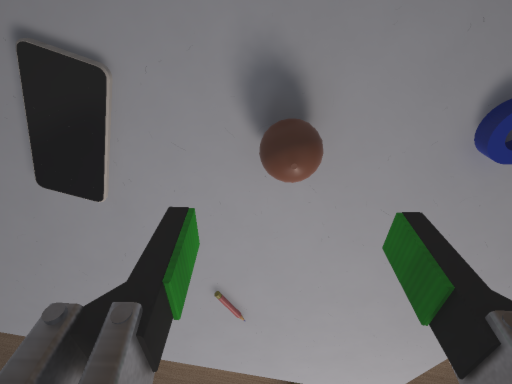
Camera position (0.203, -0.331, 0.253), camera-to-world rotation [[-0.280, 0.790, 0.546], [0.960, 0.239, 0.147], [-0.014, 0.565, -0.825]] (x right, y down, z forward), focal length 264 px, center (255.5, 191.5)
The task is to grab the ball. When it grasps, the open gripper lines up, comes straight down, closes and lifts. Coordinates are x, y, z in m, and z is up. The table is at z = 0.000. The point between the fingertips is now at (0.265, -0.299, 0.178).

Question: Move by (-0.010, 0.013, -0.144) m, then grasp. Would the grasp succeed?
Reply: No.
